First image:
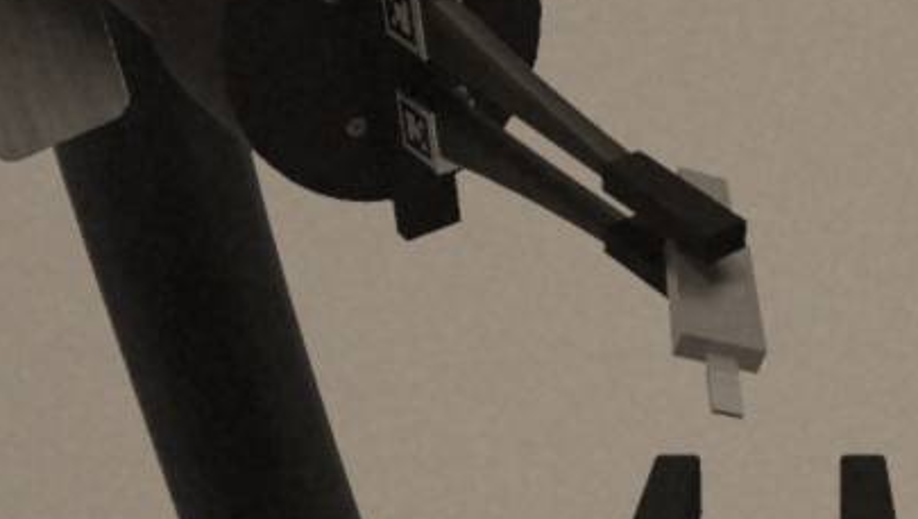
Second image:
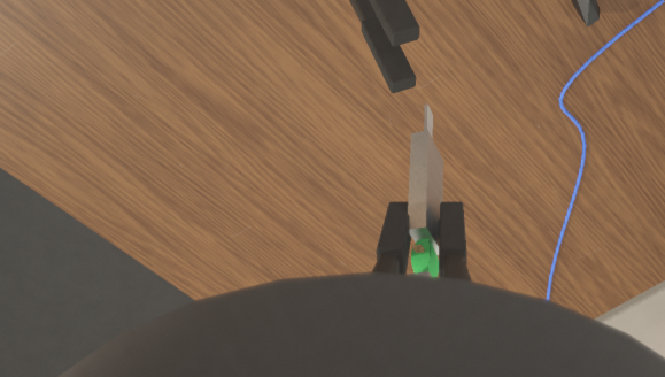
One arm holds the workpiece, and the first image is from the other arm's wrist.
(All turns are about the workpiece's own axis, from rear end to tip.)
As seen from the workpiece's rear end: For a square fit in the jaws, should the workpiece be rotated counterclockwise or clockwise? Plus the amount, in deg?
Clockwise, 16 degrees
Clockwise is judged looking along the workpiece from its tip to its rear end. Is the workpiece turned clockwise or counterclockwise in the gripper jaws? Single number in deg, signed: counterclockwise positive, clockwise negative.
-16
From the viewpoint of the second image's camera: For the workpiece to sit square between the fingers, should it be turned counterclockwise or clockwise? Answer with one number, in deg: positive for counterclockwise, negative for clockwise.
-16
